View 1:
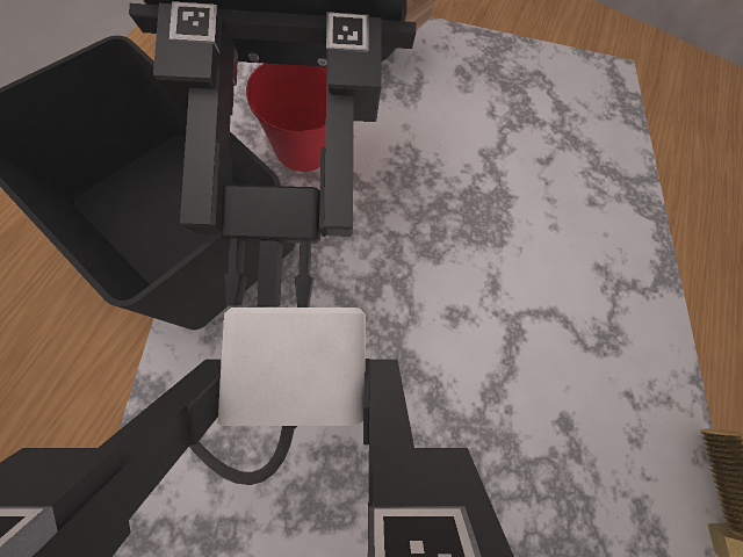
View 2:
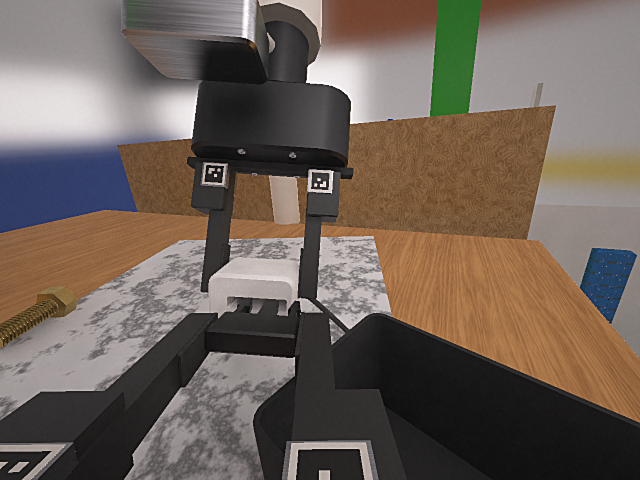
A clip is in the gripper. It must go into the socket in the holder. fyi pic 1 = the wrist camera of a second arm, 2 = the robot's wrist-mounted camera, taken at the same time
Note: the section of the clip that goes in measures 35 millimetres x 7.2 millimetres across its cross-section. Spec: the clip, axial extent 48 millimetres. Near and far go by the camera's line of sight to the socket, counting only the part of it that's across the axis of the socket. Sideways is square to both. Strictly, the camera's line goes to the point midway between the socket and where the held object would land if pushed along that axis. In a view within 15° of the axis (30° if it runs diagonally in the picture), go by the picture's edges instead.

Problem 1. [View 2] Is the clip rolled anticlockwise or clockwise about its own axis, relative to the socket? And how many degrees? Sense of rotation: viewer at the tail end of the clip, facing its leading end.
0 degrees

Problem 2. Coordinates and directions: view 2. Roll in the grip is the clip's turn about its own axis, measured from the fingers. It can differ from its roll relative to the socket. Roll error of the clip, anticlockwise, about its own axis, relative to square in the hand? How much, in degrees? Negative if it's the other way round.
-4

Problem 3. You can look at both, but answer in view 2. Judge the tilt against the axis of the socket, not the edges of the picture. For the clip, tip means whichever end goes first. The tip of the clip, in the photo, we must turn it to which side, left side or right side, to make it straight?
left

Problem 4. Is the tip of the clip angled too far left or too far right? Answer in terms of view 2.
Too far right

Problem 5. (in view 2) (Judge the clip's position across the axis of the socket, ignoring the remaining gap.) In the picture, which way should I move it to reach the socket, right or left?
left

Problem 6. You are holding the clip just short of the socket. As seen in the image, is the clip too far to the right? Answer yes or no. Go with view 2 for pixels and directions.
Yes

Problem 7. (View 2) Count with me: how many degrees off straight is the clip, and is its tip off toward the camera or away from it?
4 degrees, away from the camera.

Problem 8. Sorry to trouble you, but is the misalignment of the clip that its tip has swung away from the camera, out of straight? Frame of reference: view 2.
Yes
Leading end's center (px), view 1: (268, 306)
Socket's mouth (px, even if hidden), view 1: (293, 308)
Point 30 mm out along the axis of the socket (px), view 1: (295, 236)
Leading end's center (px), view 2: (273, 305)
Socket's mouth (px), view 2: (256, 304)
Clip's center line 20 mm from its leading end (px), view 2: (265, 318)
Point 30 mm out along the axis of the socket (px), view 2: (242, 330)
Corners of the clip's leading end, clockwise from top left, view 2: (246, 297), (299, 301), (299, 312), (246, 309)
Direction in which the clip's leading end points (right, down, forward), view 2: [0.02, -0.09, 1.00]
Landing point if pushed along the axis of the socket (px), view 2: (273, 304)
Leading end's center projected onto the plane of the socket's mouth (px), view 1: (268, 308)
